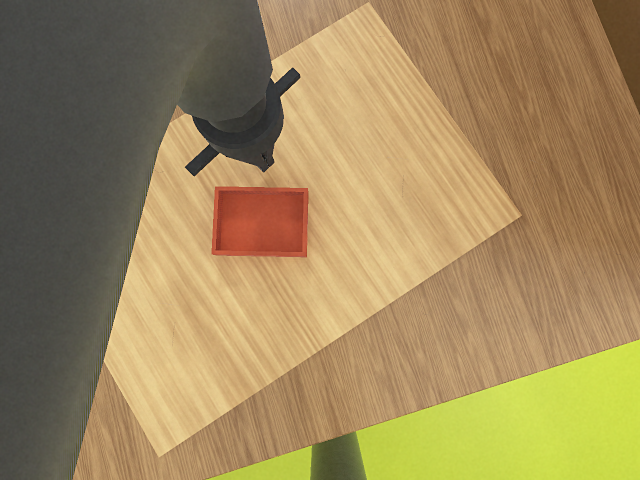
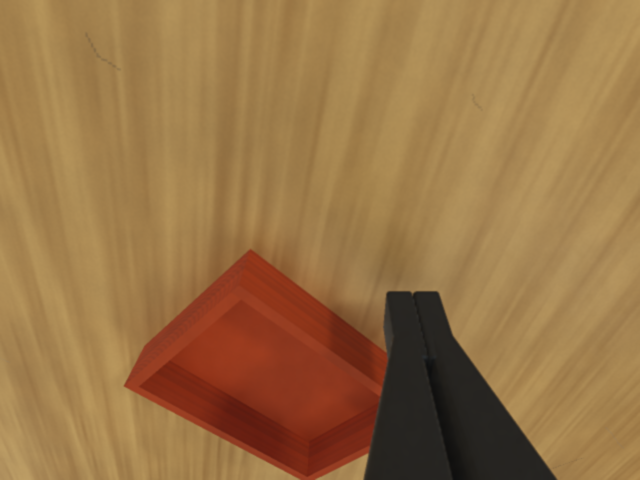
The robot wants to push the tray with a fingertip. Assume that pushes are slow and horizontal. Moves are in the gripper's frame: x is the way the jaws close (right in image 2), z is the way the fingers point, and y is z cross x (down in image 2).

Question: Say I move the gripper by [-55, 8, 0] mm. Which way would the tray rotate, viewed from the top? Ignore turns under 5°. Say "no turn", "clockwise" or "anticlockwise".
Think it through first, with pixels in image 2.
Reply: The push goes from [410, 310] to [244, 327].
In image 2, it goes mostly left.
The center of mass is at [283, 375]. Projected to the push's height, it's at [281, 392].
The push's line passes above the center of mass.
Pushing left, above the center of mass, turns it counterclockwise.
Answer: anticlockwise

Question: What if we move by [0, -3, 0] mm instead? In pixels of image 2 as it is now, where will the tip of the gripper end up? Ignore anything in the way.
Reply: [411, 302]

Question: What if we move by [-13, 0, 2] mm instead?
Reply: [370, 305]

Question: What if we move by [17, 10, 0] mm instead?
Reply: [458, 332]
